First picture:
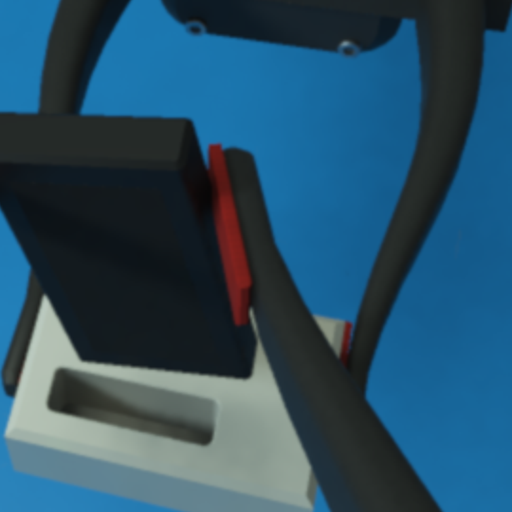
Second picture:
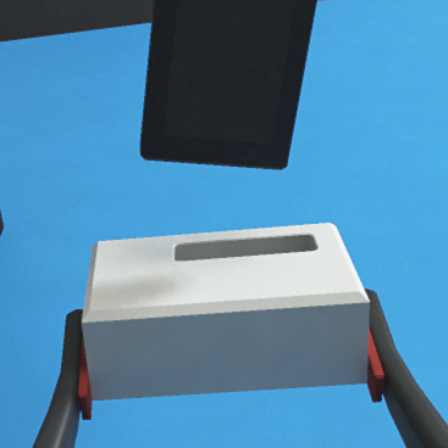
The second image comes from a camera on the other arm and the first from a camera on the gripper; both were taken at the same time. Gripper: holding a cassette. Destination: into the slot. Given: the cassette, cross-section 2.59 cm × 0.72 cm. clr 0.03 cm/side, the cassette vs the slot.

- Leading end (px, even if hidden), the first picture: (167, 351)
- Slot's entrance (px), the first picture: (132, 405)
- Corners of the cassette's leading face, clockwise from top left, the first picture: (91, 326), (253, 342), (247, 377), (84, 359)
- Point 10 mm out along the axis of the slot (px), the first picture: (130, 380)
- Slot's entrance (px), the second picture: (243, 246)
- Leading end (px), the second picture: (211, 159)
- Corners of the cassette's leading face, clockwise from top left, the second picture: (143, 149), (277, 159), (282, 170), (144, 160)
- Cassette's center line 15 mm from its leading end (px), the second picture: (223, 76)
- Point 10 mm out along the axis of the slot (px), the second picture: (242, 197)
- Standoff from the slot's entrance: 18.7 mm
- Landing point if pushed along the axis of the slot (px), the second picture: (217, 254)
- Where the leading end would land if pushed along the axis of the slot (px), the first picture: (167, 398)
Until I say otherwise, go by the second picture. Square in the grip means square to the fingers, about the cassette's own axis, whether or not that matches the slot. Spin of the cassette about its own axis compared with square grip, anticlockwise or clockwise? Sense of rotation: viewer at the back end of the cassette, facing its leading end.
Clockwise
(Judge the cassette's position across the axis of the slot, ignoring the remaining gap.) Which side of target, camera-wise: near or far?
Near.
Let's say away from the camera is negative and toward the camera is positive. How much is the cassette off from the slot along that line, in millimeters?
+2.6 mm
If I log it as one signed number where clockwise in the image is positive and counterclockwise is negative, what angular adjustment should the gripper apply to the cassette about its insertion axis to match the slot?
2°
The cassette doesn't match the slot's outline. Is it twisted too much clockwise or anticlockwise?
anticlockwise
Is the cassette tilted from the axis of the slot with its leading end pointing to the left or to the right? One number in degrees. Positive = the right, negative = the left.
-10
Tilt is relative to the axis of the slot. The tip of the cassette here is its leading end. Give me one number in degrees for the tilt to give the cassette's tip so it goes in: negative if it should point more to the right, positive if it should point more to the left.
-10°
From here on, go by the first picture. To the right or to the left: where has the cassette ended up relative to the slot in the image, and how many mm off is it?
To the right, 5.6 mm
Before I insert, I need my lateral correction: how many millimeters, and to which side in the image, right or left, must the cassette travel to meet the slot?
5.6 mm, left
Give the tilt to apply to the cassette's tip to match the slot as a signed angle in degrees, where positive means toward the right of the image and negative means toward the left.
-10°
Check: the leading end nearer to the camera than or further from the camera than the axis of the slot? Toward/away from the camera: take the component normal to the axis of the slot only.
Further
